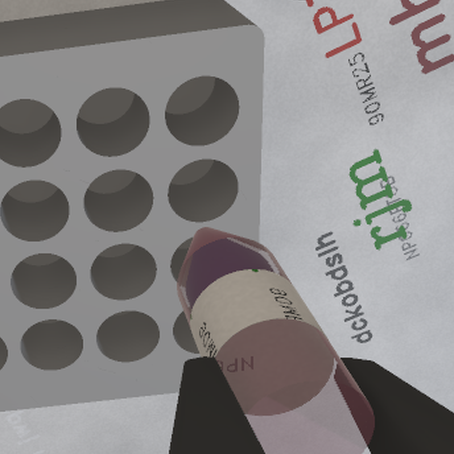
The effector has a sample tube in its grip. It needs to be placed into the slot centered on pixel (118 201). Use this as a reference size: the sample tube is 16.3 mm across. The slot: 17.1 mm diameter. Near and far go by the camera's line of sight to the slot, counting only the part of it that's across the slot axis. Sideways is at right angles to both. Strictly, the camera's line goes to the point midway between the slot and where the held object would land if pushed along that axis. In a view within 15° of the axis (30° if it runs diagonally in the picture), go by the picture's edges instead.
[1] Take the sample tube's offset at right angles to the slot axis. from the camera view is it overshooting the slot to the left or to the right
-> to the right
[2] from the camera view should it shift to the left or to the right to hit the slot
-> to the left
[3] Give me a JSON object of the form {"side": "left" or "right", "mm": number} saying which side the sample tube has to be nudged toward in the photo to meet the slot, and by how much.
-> {"side": "left", "mm": 14}
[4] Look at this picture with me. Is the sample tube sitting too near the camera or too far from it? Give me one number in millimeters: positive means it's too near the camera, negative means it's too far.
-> +13 mm
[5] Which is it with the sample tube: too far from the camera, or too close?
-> Too close to the camera, 13 mm.
